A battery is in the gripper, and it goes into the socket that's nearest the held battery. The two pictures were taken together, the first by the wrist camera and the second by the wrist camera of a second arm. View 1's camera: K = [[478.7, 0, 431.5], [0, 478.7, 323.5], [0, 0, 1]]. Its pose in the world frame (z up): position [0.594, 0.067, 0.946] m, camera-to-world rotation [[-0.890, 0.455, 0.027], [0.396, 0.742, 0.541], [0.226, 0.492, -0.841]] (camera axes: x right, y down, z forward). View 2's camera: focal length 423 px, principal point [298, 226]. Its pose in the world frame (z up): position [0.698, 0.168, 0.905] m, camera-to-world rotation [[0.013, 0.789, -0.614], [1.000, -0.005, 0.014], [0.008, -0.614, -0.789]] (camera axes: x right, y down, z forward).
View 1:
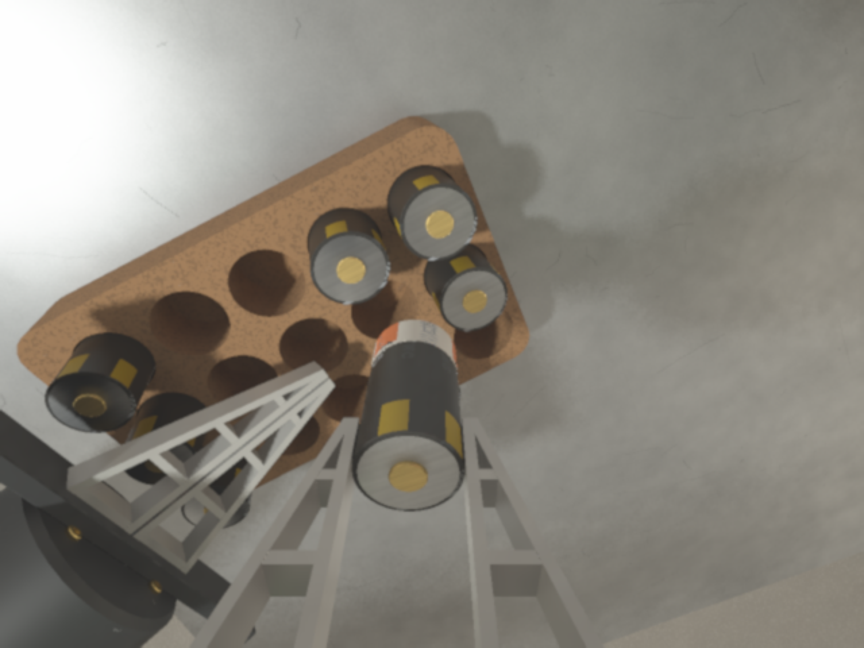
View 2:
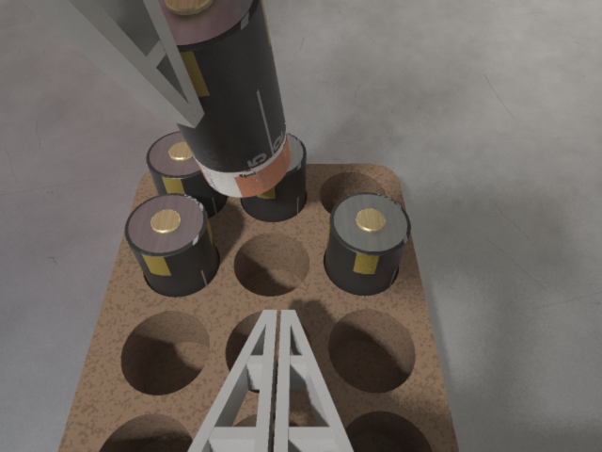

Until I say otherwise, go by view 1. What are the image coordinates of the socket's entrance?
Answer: [385, 310]
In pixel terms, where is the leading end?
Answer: [415, 354]
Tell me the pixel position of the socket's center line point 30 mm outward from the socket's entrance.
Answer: [397, 350]
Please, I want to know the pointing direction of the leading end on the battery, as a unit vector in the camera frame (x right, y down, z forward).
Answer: [0.00, -0.49, 0.87]
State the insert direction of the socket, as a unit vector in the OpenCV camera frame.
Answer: [-0.23, -0.49, 0.84]
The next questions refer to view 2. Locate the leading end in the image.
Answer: [246, 159]
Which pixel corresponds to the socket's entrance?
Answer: [271, 262]
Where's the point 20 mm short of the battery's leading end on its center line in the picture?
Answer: [230, 111]
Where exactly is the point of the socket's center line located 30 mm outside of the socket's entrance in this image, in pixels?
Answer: [267, 209]
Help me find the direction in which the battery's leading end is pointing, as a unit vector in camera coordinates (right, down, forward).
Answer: [0.09, 0.44, 0.89]
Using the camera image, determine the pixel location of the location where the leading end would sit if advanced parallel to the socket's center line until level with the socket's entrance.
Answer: [257, 248]
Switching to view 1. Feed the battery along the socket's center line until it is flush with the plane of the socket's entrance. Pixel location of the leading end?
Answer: [392, 293]
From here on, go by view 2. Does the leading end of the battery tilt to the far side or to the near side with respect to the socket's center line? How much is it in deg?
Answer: far side, 11°
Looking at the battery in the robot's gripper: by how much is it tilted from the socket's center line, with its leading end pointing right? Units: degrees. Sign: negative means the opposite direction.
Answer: 7
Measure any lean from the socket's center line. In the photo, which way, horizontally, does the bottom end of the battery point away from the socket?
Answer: Right
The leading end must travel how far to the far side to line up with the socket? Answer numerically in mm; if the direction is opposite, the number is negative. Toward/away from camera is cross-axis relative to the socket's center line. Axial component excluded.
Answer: -7.0
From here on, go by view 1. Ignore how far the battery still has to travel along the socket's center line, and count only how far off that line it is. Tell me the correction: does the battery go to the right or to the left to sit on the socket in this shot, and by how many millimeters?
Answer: To the left, 5.3 millimeters
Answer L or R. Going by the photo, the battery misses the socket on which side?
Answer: R
